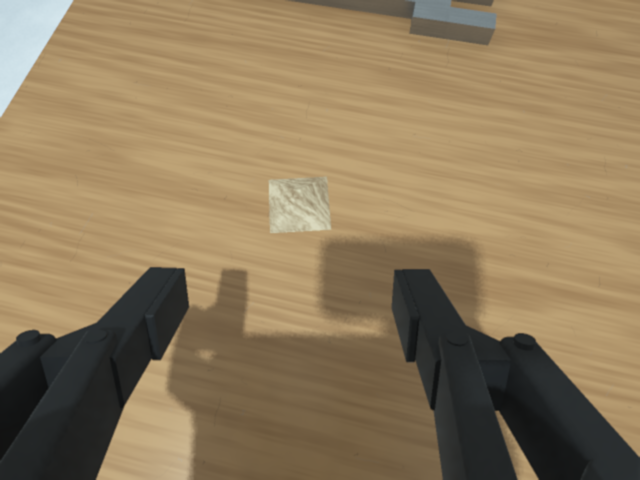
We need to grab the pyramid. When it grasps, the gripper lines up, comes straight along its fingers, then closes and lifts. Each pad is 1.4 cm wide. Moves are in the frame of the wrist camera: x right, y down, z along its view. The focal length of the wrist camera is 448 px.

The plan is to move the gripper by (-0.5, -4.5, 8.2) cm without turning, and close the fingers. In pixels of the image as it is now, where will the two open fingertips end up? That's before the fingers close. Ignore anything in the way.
(226, 180) and (356, 181)

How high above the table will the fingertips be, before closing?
1.9 cm

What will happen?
The fingers miss it, and close on air.
